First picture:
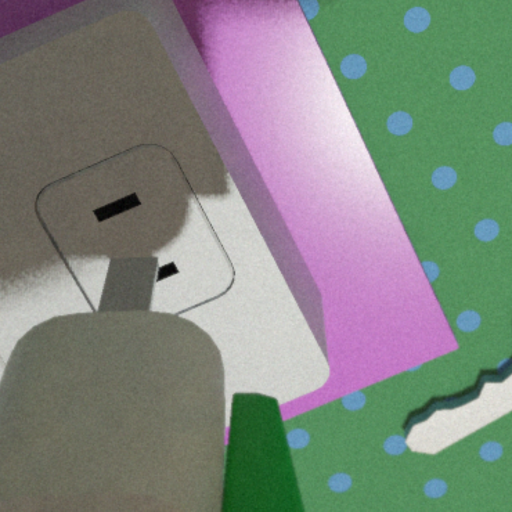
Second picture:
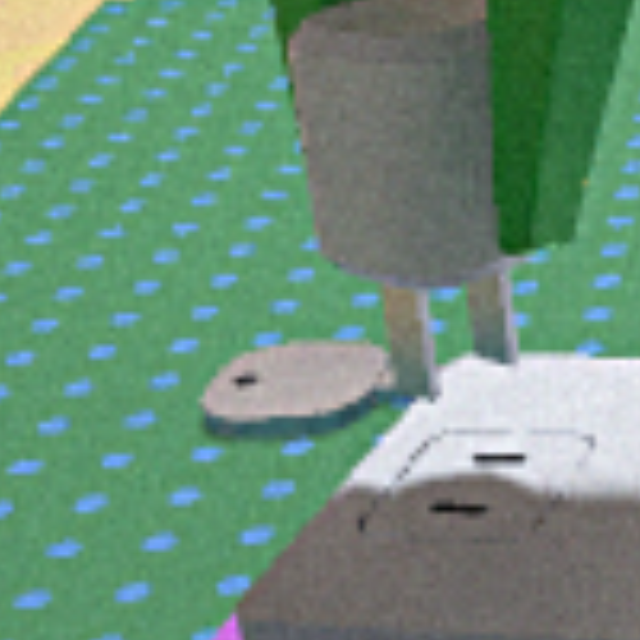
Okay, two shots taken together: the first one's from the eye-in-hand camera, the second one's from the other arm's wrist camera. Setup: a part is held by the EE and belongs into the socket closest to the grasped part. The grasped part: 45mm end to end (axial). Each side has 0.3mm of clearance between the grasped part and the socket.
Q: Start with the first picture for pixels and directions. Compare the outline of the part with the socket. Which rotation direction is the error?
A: Clockwise
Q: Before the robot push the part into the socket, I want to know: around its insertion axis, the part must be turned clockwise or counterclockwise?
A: Counterclockwise
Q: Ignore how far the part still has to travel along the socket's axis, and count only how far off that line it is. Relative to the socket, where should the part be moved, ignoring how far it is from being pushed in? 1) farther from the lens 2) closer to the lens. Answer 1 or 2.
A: 2
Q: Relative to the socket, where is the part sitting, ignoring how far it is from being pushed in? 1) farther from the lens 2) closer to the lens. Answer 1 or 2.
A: 1
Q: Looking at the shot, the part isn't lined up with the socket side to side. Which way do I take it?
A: Left
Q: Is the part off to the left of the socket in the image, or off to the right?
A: It's off to the right.
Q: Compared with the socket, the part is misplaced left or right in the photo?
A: Right
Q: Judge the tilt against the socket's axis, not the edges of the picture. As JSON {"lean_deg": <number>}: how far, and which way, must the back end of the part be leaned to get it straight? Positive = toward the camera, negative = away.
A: {"lean_deg": 3}
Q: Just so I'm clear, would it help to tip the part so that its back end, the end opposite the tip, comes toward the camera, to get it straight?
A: Yes
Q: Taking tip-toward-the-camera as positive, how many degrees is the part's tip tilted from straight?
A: 3 degrees
